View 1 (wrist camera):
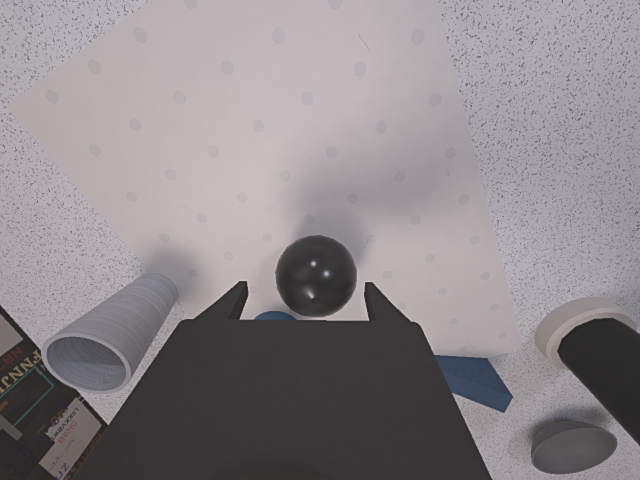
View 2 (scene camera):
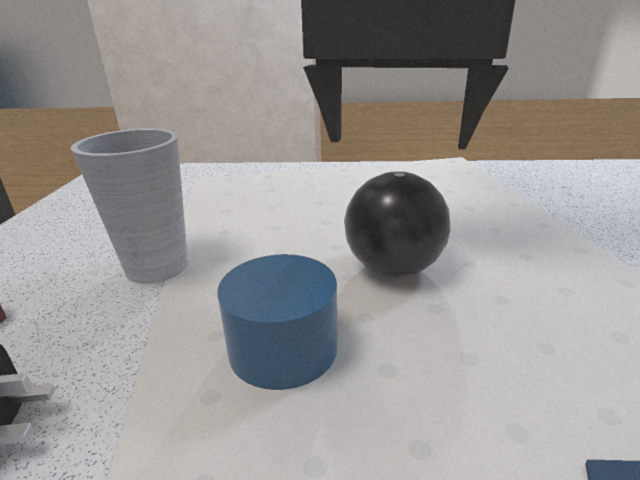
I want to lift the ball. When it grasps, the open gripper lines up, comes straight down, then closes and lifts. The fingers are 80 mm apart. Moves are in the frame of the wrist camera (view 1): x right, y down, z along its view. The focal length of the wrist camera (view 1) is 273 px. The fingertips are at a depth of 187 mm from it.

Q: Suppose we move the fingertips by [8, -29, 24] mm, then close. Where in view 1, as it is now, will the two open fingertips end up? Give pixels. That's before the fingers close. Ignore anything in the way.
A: [266, 245] and [369, 246]

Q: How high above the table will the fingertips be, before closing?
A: 51 mm

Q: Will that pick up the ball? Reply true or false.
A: false

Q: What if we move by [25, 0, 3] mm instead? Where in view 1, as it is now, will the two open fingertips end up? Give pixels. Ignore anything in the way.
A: [285, 286] and [399, 287]

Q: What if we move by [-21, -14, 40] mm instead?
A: [235, 262] and [331, 263]
